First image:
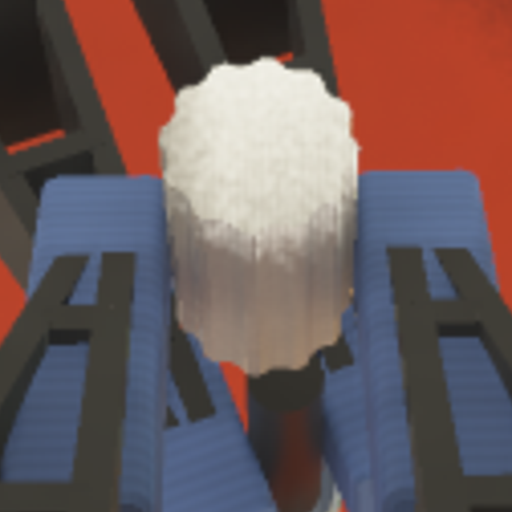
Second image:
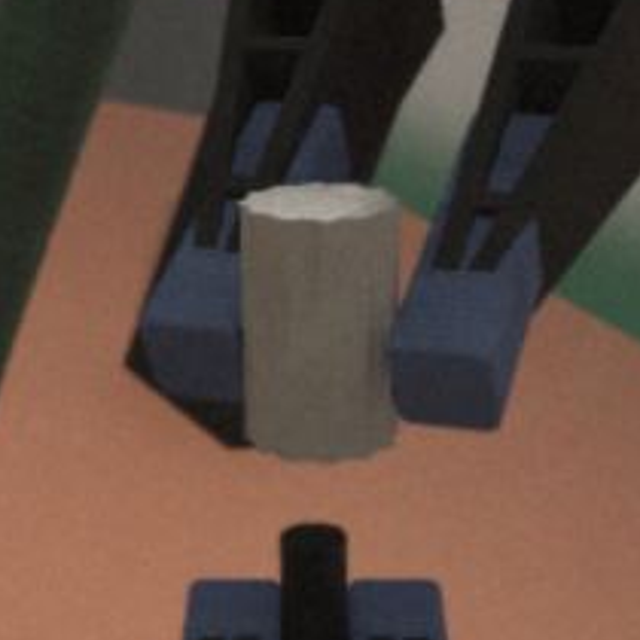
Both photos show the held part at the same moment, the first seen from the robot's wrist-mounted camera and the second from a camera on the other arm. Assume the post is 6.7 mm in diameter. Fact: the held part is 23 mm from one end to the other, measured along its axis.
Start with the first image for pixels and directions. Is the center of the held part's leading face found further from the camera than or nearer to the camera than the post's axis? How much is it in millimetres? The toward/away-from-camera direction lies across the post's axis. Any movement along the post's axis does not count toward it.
1.8 mm further

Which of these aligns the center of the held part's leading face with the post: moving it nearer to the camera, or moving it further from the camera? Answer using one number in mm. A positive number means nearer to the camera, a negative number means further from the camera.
1.8

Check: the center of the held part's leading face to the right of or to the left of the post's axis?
Left

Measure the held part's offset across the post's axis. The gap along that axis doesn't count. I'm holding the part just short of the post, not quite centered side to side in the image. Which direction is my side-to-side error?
Leftward.

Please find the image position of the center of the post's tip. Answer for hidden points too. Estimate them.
[284, 374]

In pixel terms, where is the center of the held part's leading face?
[262, 290]

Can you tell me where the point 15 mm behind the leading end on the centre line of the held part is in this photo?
[260, 196]

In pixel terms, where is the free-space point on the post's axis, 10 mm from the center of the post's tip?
[284, 320]

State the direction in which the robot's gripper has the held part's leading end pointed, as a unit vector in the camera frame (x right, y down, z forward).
[0.04, 0.67, 0.74]

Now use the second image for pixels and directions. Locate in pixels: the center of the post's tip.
[313, 536]

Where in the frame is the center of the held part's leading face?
[322, 434]

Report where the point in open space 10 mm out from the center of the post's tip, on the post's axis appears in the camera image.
[311, 442]

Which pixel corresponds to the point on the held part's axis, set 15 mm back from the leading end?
[320, 282]

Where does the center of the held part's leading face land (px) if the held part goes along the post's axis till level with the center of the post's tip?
[323, 547]

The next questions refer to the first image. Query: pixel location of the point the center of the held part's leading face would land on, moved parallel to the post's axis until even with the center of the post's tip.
[264, 354]

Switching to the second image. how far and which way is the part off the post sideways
1.0 mm right

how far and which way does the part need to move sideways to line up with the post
1.0 mm left

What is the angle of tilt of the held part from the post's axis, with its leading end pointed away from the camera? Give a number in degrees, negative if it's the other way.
0

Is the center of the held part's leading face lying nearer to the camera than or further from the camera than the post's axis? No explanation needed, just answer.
Nearer

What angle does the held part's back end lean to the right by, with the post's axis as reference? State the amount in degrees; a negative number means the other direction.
0

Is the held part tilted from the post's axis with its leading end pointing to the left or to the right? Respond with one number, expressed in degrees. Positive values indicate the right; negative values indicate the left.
0
